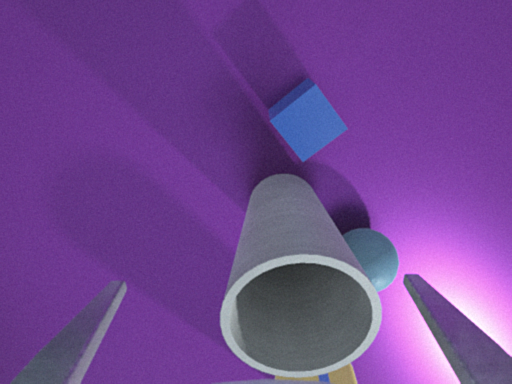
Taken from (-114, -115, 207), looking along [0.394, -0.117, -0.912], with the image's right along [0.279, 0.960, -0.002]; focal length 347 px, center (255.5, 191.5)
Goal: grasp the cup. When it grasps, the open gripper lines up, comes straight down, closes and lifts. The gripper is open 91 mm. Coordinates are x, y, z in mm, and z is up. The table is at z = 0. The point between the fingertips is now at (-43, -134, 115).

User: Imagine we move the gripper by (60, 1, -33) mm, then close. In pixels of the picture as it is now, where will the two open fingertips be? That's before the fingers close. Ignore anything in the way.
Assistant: (204, 335) and (393, 331)

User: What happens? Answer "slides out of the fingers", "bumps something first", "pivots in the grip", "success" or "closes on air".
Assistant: slides out of the fingers
